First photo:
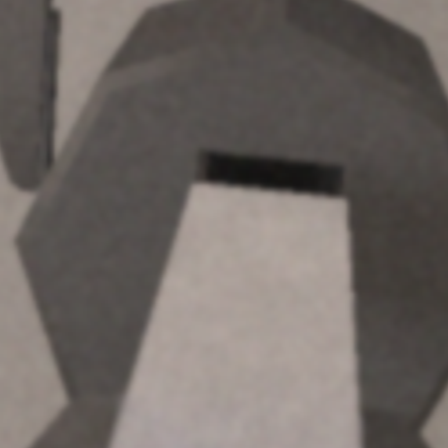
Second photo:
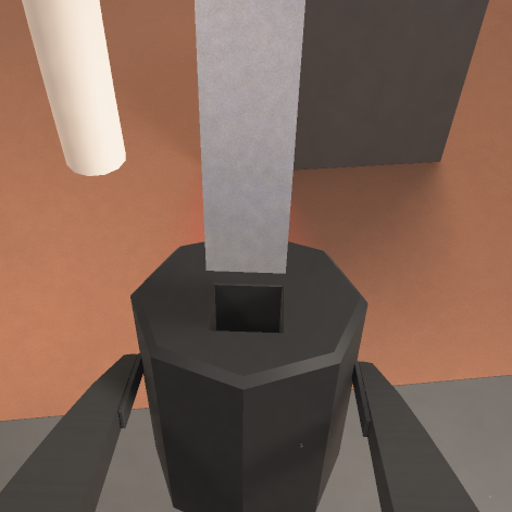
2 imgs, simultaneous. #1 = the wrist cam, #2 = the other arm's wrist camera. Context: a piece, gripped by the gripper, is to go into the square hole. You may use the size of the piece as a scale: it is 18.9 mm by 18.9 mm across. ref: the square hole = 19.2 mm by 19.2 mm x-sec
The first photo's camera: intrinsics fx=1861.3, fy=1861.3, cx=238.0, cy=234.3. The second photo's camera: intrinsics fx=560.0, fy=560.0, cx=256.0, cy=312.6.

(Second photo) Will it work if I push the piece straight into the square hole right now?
Yes. It's lined up and straight, so push it straight in.
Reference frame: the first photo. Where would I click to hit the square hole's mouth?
[265, 229]
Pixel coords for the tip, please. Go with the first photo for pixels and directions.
[261, 265]
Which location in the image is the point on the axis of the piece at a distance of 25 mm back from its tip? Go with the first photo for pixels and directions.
[254, 322]
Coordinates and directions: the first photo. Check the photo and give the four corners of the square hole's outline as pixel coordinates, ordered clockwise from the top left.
[200, 151], [344, 166], [328, 305], [187, 290]
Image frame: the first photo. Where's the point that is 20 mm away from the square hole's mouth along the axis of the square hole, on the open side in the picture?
[261, 267]
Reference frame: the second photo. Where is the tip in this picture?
[247, 249]
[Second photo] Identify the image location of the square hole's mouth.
[246, 306]
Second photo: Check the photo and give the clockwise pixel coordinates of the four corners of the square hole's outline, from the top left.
[214, 283], [282, 286], [282, 331], [208, 329]
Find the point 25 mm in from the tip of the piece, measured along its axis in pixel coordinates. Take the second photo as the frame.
[249, 155]
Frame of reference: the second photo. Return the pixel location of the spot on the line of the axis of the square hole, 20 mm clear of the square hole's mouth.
[247, 245]
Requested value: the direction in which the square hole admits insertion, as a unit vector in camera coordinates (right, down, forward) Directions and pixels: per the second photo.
[-0.02, 0.75, 0.66]
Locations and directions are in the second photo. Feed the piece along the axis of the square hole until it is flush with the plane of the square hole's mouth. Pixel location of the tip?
[247, 306]
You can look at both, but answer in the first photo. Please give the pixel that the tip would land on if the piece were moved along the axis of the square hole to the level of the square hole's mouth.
[265, 229]
